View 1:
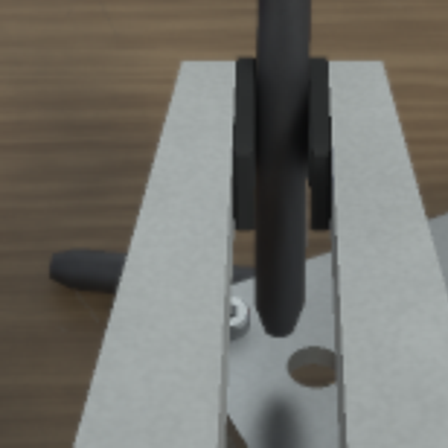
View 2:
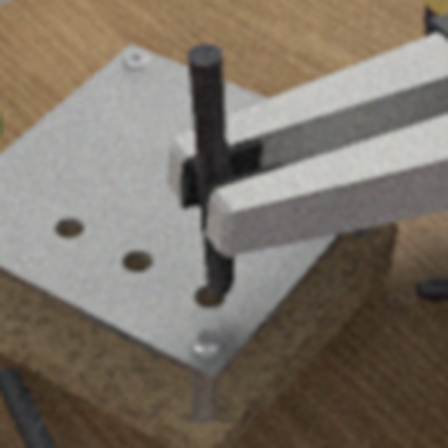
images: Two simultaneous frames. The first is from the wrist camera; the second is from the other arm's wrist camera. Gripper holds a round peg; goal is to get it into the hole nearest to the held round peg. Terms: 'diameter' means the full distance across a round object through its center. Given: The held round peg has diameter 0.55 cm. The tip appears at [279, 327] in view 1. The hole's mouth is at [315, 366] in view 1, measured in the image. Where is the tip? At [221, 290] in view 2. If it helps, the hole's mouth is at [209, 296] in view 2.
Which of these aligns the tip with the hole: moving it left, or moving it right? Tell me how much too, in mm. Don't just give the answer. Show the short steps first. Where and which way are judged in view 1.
Tip at [279, 327], hole at [315, 366]
Gap along the axis ≈ 5.4 mm
Pushed straight in, it lands at [278, 367]
Its miss has a component of 37.0 px left
Scale that way ≈ 9.09 px/mm
Offset = 37.0 / 9.09 = 4.1 mm
So: 4.1 mm right

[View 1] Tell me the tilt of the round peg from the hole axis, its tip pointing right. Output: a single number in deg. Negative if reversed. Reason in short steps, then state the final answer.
Tip at [279, 327]
30 mm back along its center line: [282, 78]
If it were straight, that would be at [283, 89]
The difference has a component of 0.8 px left
At about 9.75 px/mm, that's 0.8 / 9.75 = 0.1 mm
Its tail end leans asin(0.1 / 30) = 0° that way
So: 0

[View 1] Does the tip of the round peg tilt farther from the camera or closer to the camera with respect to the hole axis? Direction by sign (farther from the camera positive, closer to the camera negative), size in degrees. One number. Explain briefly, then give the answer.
If it were straight, the round peg would be seen about 49° from end-on
It's seen about 53° from end-on
Its tail end leans 53 - 49 = 4° farther from the camera, so its tip points closer to the camera
So: -4
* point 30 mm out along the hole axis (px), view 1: [321, 134]
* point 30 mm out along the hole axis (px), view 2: [210, 178]
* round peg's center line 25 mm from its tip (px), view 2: [214, 193]
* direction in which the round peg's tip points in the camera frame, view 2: [0.11, 0.68, 0.73]
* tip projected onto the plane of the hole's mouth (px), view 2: [220, 310]
